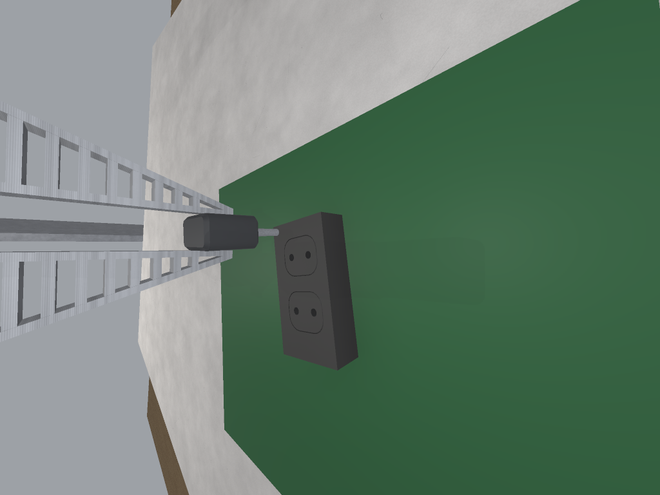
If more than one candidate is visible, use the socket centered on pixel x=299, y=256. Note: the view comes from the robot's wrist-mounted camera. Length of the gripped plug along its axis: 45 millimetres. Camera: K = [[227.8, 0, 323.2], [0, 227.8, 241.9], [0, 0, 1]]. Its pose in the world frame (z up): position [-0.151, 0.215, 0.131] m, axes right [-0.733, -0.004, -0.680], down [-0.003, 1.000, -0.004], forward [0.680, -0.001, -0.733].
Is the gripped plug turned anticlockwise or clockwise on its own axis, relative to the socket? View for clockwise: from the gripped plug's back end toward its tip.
clockwise

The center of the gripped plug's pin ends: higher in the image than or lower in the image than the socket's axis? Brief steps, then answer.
Tip at (268, 232), socket at (299, 256)
Gap along the axis ≈ 29.2 mm
Pushed straight in, it lands at (302, 234)
Its miss has a component of 22.1 px toward the top of the picture
Scale that way ≈ 1.34 px/mm
Offset = 22.1 / 1.34 = 16.5 mm
Answer: higher

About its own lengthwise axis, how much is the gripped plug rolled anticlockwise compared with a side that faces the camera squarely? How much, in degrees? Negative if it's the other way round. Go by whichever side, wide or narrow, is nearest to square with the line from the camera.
2

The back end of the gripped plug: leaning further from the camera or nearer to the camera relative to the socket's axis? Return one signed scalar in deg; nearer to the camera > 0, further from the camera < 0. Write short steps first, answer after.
If it were straight, the gripped plug would be seen about 56° from end-on
It's seen about 56° from end-on
Its back end leans 56 - 56 = 0°
Answer: 0

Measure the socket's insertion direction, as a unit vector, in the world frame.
[0.00, 0.00, -1.00]

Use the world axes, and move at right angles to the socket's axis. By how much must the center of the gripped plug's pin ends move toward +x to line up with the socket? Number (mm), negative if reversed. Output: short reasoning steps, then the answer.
Move toward the bottom of the picture ≈ 16.5 mm, along [-0.02, 1.00, 0.00]
Move further from the camera ≈ 3.3 mm, along [1.00, 0.02, 0.00]
x: 16.5 × -0.02 + 3.3 × 1.0 = 3.0 mm
Answer: 3.0

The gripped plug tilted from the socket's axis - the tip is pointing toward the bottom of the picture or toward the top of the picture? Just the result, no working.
up

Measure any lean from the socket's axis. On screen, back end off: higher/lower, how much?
Lower, 2°

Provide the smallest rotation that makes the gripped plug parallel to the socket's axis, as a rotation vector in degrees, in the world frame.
[2, 0, 0]

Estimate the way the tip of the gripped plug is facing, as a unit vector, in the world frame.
[0.01, -0.04, -1.00]
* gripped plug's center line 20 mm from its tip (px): (239, 232)
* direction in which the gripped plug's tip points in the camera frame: [0.67, -0.03, 0.74]
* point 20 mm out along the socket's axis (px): (277, 257)
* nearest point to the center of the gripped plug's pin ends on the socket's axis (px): (265, 258)
